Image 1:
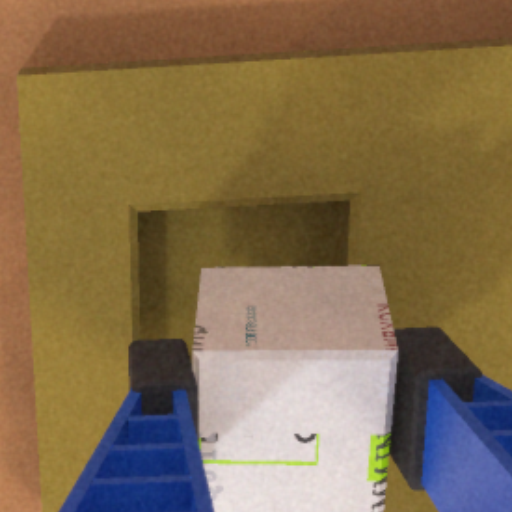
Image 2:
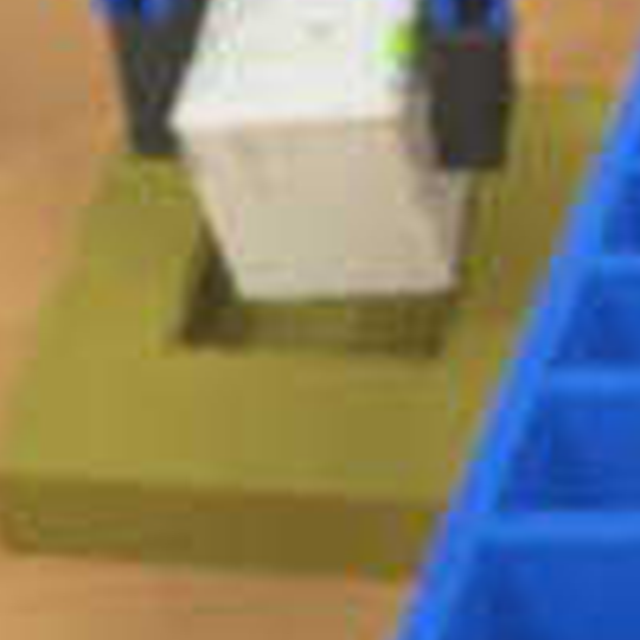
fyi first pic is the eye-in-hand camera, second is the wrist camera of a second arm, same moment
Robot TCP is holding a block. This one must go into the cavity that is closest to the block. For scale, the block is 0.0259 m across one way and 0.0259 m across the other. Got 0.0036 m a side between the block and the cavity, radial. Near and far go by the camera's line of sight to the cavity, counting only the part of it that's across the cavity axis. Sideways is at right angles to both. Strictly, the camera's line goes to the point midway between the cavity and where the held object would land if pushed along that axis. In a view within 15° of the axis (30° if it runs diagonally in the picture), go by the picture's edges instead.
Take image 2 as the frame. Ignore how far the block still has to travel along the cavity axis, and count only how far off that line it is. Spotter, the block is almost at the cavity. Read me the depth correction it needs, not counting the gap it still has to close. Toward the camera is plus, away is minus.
-4.3 mm
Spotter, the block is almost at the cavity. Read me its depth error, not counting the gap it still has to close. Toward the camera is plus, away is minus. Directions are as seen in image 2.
+4.3 mm
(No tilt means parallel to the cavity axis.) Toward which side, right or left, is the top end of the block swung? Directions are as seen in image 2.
left
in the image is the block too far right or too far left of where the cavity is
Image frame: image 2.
too far right
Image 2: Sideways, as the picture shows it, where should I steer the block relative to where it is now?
Further left
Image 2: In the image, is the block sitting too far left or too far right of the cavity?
Right
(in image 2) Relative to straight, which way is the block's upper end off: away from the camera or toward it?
Its upper end is off toward the camera.
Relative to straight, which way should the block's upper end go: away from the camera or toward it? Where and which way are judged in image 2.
Its upper end should go away from the camera.
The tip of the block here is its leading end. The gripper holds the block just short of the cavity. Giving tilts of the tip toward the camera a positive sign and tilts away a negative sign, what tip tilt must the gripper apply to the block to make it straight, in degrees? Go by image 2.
+6°
